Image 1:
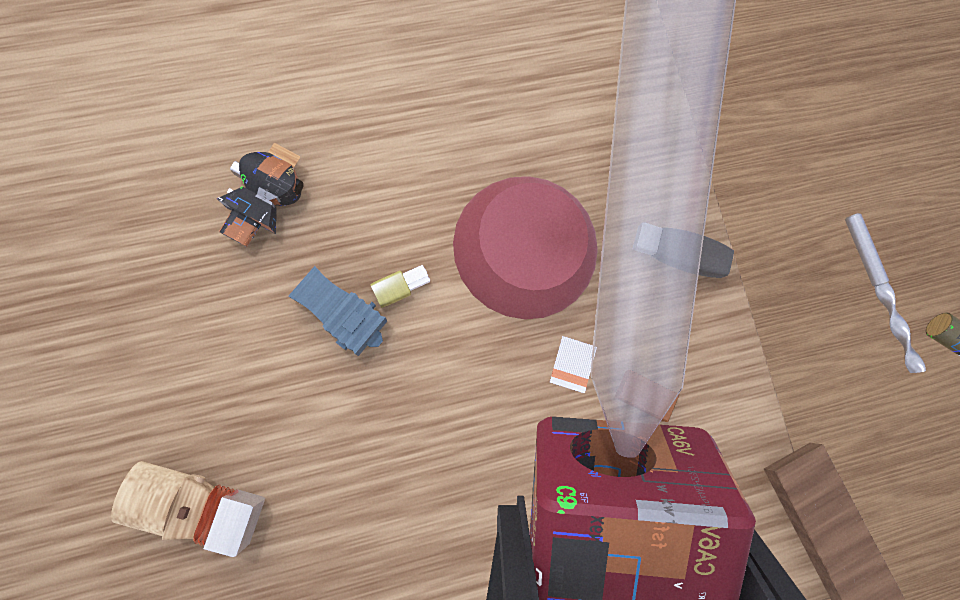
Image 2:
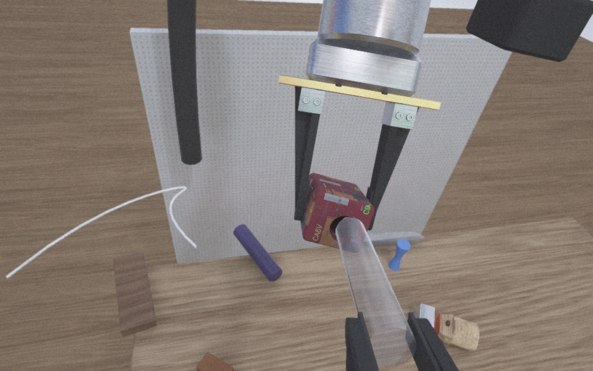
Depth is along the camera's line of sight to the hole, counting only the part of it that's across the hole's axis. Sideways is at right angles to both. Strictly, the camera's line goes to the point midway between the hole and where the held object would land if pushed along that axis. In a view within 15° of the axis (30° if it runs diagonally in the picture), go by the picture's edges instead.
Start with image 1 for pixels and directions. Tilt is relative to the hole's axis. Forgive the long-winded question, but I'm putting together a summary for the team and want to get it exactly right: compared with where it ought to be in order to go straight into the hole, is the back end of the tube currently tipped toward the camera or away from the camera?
Away

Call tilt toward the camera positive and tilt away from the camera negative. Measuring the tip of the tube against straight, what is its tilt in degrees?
+4°

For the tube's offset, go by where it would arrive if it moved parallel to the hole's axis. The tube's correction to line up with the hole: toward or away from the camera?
Away

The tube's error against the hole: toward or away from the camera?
Toward

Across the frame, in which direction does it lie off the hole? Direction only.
right

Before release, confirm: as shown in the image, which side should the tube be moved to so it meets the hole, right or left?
Left

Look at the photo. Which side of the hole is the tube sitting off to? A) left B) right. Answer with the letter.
B
